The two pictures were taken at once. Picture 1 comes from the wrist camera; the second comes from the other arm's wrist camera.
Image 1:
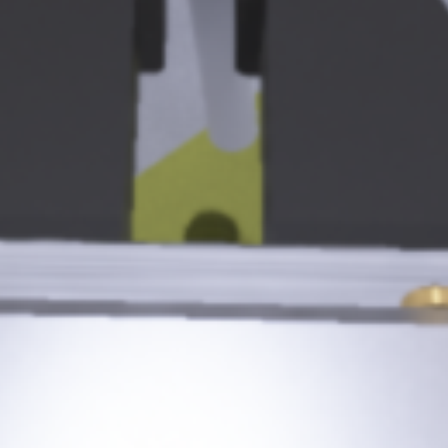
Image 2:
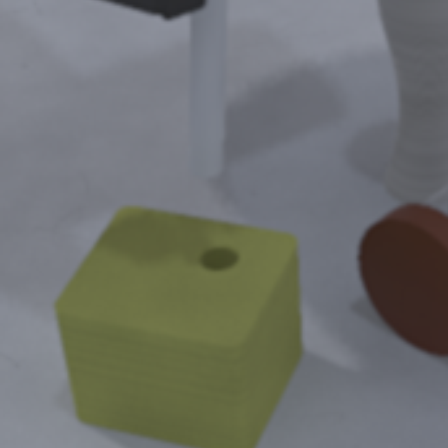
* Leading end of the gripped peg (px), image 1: (232, 129)
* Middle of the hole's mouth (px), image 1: (212, 235)
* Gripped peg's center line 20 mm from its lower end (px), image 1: (219, 28)
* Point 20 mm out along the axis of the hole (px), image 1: (215, 154)
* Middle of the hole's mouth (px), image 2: (218, 257)
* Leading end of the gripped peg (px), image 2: (205, 168)
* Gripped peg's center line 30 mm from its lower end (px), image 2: (208, 8)
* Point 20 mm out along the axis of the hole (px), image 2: (210, 167)
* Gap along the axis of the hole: 22.0 mm
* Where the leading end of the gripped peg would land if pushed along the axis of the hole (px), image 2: (214, 267)
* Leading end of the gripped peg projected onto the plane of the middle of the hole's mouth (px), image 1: (228, 219)

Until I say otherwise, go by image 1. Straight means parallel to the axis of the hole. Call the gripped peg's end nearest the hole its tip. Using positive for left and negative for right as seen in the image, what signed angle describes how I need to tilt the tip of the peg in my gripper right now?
6°

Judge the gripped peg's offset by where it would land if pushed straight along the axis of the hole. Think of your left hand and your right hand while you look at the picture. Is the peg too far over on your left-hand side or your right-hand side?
It's too far over on the right-hand side.

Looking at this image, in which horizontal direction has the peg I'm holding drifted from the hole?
To the right.

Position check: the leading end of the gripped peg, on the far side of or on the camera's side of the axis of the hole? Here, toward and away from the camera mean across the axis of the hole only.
Far side

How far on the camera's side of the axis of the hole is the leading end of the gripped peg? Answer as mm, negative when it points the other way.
-2.3

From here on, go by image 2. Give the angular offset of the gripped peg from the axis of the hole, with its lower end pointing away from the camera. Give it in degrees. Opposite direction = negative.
-1
